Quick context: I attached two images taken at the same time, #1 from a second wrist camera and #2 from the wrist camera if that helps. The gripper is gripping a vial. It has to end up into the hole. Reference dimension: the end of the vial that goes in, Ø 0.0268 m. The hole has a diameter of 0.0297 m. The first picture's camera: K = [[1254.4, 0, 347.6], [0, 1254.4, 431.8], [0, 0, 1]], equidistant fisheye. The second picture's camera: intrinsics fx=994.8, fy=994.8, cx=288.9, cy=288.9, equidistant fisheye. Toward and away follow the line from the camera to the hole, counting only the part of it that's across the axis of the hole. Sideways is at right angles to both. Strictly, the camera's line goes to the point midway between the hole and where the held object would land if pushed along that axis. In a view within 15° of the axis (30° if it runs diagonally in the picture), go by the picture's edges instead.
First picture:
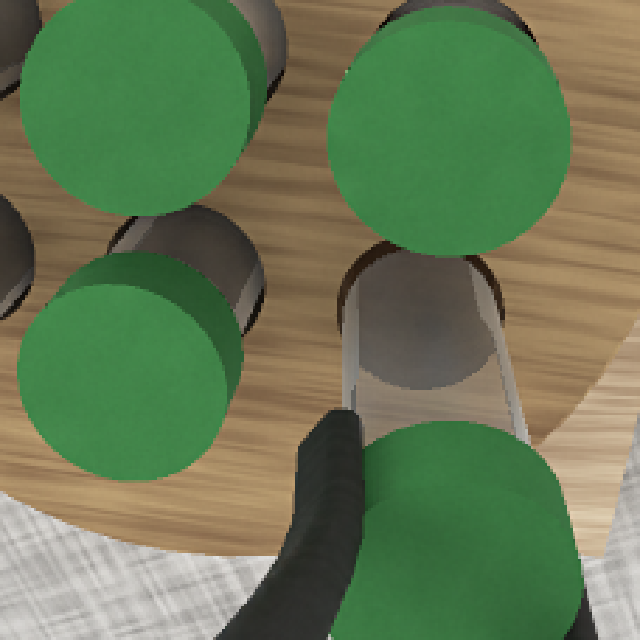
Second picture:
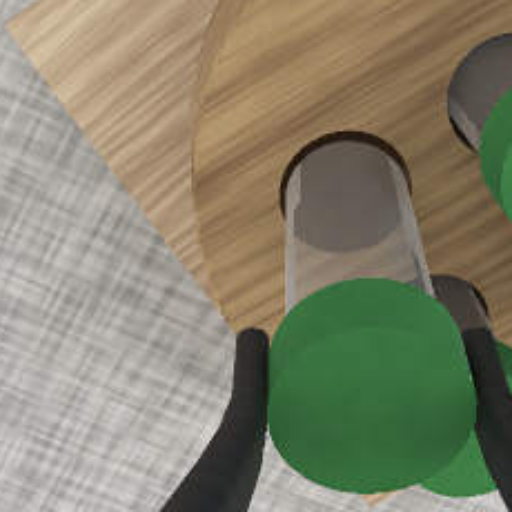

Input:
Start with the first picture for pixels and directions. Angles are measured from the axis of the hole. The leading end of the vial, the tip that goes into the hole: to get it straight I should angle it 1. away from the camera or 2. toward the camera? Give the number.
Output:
1

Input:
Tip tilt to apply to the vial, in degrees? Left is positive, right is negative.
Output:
-5.6°
